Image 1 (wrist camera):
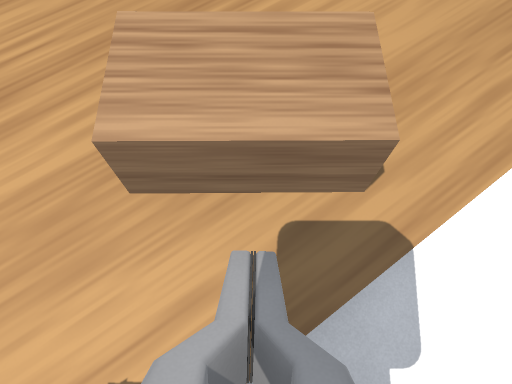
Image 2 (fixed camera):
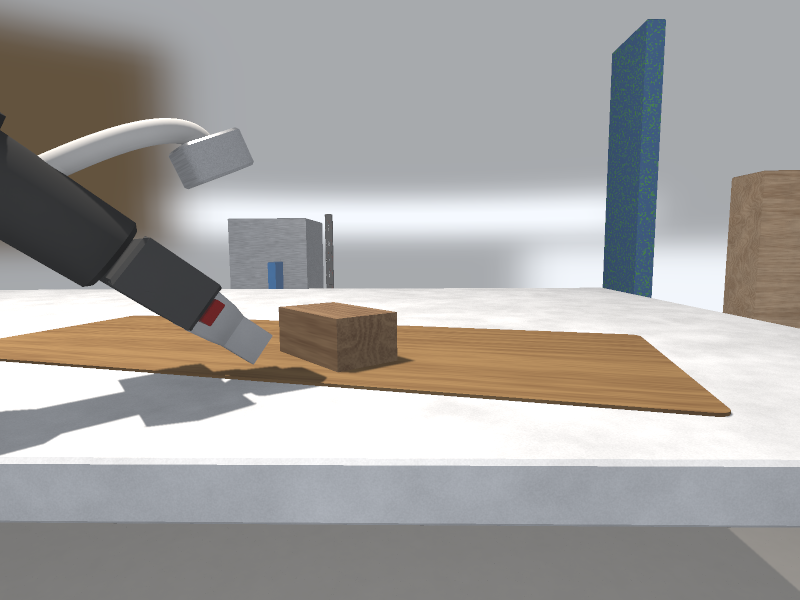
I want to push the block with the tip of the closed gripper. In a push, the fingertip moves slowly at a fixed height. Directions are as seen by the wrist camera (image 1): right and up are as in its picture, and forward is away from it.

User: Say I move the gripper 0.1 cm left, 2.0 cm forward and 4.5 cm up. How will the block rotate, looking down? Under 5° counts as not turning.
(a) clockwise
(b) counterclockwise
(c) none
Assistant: c

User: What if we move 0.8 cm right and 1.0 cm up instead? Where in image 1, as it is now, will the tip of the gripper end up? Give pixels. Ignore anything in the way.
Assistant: (280, 249)
